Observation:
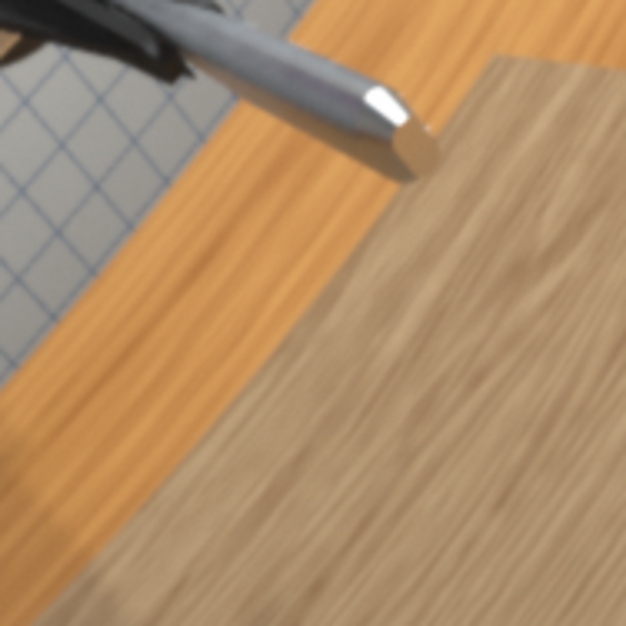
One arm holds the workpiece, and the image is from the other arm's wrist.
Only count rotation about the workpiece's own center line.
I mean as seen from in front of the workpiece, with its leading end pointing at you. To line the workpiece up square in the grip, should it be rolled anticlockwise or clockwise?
clockwise
